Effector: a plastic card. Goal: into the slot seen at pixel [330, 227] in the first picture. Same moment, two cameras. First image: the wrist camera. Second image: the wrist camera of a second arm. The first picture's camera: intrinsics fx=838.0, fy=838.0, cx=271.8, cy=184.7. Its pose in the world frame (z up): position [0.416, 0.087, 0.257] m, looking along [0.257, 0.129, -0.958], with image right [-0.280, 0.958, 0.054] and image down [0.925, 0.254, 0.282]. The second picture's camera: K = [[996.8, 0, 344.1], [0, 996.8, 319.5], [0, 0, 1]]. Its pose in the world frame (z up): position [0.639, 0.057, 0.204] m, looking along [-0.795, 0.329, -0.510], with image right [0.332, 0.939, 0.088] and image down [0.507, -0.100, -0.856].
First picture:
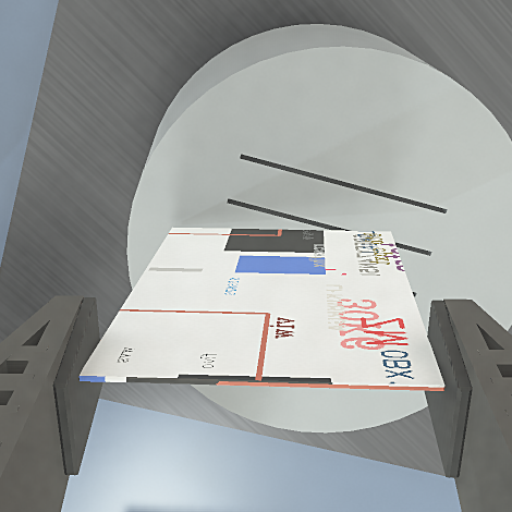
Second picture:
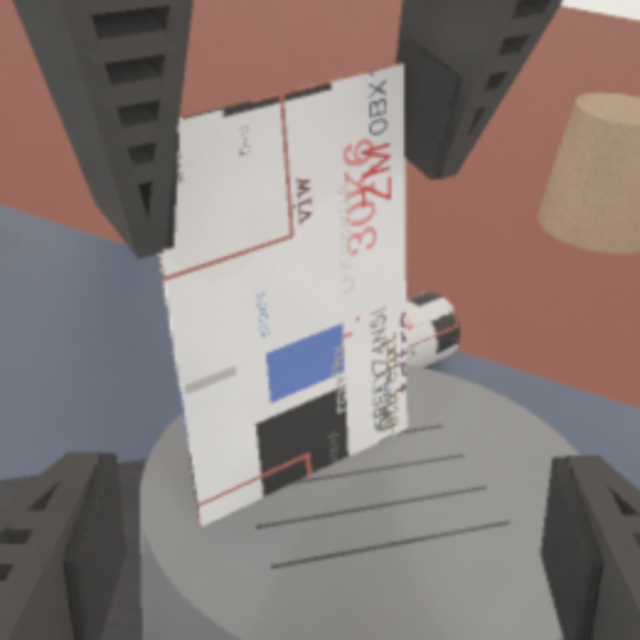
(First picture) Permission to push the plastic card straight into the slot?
No. Tilt the plastic card's back end 4° right and 6° to the far side, pivoting on its tip. Turn it 16° clockwise, as seen from its back end. Move the plastic card 1.22 cm right and 0.43 cm to the far side. Then guide it straight in.
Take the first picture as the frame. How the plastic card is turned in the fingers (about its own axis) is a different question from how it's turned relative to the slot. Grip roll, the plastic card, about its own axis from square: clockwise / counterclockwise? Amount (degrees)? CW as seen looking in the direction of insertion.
0°
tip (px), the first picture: (281, 231)
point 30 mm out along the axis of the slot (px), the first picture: (347, 273)
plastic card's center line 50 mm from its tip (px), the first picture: (271, 300)
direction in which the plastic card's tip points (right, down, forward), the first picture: [0.05, -0.21, 0.98]
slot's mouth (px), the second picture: (356, 472)
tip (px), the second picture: (309, 474)
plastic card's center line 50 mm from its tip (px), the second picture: (294, 273)
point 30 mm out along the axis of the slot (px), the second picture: (370, 363)
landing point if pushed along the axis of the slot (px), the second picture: (308, 489)
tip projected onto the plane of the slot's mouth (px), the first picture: (280, 225)
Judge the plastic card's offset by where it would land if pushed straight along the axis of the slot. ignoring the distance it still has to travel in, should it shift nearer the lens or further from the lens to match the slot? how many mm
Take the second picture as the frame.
further from the lens, 7.5 mm
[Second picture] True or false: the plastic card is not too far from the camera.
True
